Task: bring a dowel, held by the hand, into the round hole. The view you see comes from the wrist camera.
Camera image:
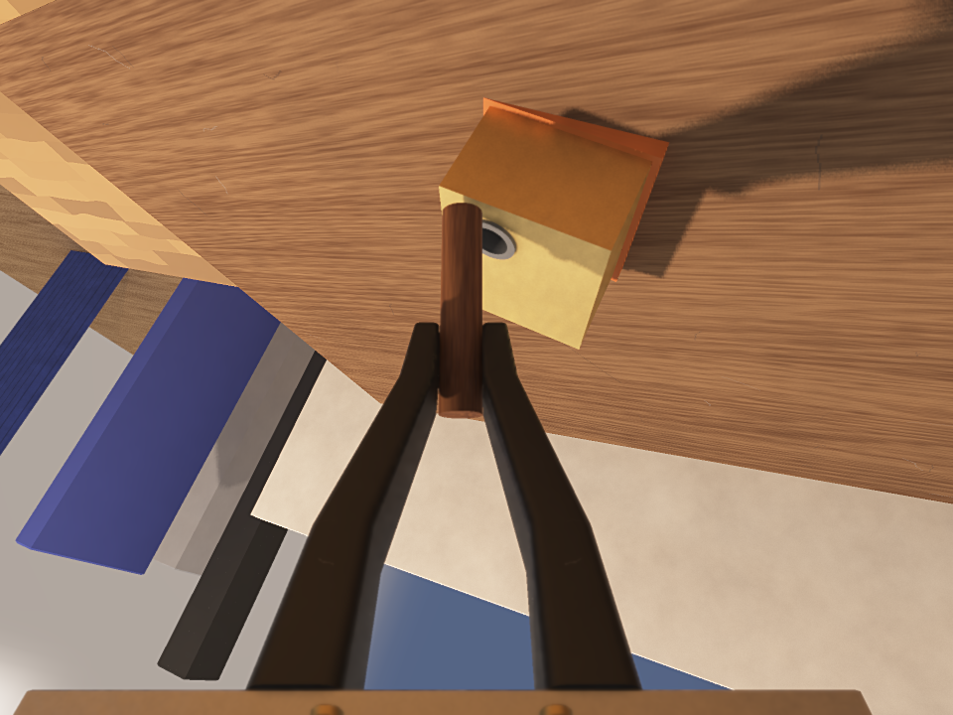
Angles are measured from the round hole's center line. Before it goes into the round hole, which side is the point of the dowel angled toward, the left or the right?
It's angled toward the left.
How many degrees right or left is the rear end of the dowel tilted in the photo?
27° right.
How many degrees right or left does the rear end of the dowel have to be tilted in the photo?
27° left.
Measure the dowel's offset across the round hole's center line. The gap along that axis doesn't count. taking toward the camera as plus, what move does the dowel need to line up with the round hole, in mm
-14.1 mm
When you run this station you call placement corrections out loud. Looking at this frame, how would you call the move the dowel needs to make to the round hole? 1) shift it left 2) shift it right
2
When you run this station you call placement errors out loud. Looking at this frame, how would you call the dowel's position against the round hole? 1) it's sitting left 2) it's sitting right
1
